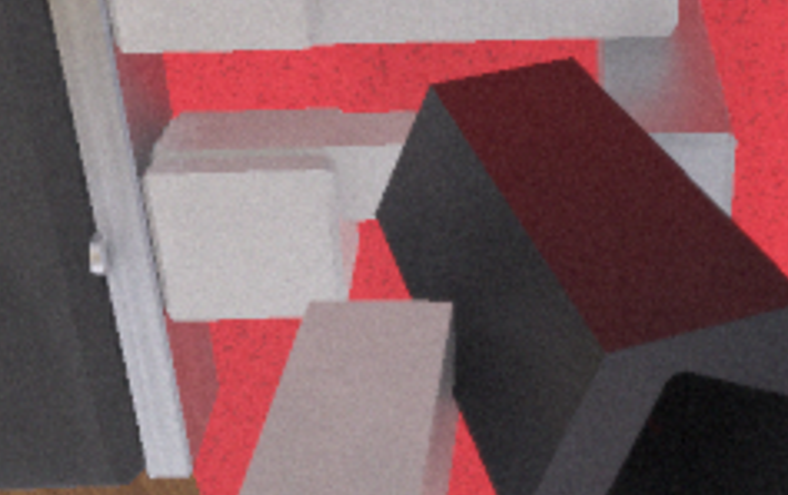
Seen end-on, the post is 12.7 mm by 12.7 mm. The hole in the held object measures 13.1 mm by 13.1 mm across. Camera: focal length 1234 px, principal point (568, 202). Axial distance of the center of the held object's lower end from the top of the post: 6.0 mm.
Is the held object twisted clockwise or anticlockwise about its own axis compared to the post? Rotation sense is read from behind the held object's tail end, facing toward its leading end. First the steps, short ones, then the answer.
Across its leading end, its midline runs from (461, 294) to (567, 63)
Matched to the post, that would run from (516, 295) to (508, 57)
So it's rolled about 26° clockwise
Answer: clockwise
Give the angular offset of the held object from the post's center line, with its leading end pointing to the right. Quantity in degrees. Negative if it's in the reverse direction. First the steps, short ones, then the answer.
Leading end at (512, 182)
30 mm back along its center line: (634, 361)
If it were straight, that would be at (490, 381)
The difference has a component of 143.4 px to the right
At about 14.39 px/mm, that's 143.4 / 14.39 = 10.0 mm
Its tail end leans asin(10.0 / 30) = 19° that way, so its leading end points to the left
Answer: -19
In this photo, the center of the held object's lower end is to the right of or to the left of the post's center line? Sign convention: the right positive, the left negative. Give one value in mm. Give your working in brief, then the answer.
Leading end at (512, 182), post at (667, 197)
Gap along the axis ≈ 6.0 mm
Pushed straight on, it lands at (515, 153)
Its miss has a component of 151.2 px to the left
Scale that way ≈ 10.47 px/mm
Offset = 151.2 / 10.47 = 14.4 mm
Answer: -14.4
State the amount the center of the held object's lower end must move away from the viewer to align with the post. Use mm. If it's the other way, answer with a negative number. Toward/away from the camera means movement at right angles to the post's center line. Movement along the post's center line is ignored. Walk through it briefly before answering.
Leading end at (512, 182), post at (667, 197)
Gap along the axis ≈ 6.0 mm
Pushed straight on, it lands at (515, 153)
Its miss has a component of 46.2 px toward the viewer
Scale that way ≈ 9.32 px/mm
Offset = 46.2 / 9.32 = 5.0 mm
Answer: 5.0
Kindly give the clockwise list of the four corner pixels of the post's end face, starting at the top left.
(612, 147), (726, 147), (720, 245), (611, 245)
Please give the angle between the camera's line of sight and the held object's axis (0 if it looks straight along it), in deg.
30°
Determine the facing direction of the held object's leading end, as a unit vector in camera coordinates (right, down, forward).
[-0.32, -0.43, 0.84]
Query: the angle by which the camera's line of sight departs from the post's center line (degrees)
28°
